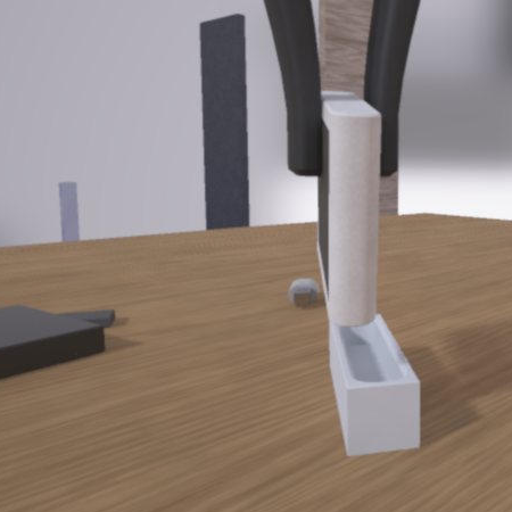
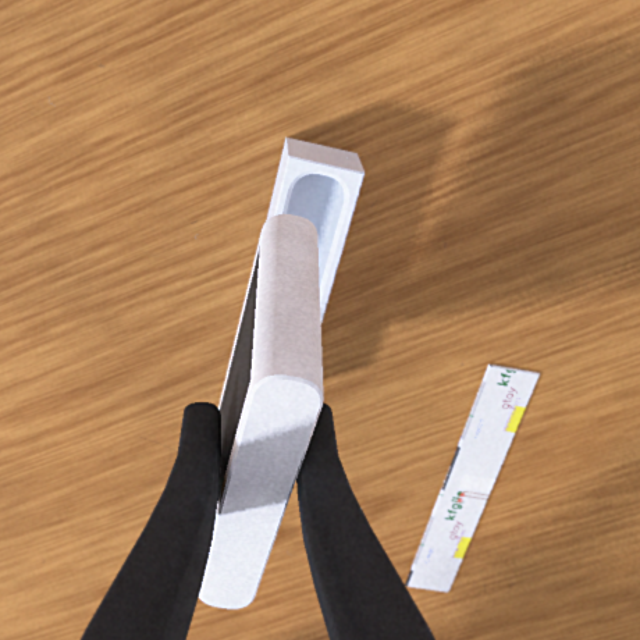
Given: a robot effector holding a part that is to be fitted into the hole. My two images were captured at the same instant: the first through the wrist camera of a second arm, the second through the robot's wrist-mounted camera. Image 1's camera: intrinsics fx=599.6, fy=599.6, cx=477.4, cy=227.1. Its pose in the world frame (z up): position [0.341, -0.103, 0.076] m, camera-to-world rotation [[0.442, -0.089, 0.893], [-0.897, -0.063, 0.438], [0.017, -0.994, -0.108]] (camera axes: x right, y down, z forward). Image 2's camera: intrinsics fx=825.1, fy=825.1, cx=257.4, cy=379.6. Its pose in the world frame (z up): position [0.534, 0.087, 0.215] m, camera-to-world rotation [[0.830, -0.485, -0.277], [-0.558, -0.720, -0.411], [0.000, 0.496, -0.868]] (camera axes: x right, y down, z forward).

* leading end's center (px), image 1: (342,280)
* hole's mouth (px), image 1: (367,343)
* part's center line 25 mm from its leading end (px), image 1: (343,201)
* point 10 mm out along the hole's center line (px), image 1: (367,312)
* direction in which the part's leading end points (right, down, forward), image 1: [-0.07, 0.96, 0.28]
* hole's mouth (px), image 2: (291,300)
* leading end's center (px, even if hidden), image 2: (262,334)
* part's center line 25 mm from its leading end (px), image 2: (258,404)
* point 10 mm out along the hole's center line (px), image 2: (292,316)
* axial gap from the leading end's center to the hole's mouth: 21 mm
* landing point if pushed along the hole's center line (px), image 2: (262,298)
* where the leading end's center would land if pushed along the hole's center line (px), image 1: (343,346)
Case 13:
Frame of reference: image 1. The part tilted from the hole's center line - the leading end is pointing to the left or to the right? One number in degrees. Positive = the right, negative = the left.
-1.2
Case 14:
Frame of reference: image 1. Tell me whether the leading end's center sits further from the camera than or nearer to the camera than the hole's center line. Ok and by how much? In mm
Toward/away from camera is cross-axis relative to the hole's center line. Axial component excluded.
2 mm nearer
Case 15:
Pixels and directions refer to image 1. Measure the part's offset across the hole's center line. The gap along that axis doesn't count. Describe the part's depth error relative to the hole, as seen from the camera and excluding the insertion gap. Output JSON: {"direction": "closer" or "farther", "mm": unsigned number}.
{"direction": "closer", "mm": 2}
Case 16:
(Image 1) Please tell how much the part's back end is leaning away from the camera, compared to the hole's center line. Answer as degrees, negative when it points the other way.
-10.5
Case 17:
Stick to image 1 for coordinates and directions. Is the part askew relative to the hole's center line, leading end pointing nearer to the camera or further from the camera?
further
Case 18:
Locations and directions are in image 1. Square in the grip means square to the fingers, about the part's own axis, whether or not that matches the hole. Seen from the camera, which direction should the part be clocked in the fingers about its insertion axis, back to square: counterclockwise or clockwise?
counterclockwise
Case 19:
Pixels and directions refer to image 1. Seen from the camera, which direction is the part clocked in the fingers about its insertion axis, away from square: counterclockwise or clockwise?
clockwise
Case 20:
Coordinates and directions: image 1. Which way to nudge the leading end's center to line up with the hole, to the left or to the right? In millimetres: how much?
7 mm right
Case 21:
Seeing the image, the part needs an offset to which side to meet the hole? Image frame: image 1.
The right
